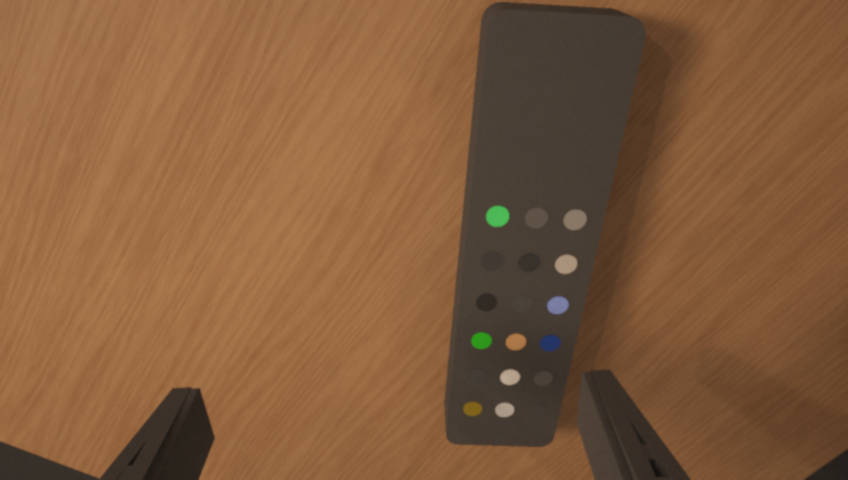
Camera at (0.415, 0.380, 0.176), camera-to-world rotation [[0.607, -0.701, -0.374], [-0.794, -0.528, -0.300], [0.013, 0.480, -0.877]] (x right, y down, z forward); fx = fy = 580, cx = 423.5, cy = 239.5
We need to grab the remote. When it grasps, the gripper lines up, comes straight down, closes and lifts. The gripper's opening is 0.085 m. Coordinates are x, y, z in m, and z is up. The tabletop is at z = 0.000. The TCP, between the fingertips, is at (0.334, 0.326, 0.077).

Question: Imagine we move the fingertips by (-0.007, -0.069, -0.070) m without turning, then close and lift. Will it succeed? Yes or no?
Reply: Yes

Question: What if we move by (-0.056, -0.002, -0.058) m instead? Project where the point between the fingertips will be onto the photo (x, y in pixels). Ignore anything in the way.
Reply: (310, 382)

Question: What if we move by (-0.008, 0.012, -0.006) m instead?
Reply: (334, 383)

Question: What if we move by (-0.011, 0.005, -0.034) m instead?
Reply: (359, 333)

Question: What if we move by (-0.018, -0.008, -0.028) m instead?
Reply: (382, 386)

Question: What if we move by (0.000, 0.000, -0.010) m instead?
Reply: (394, 375)
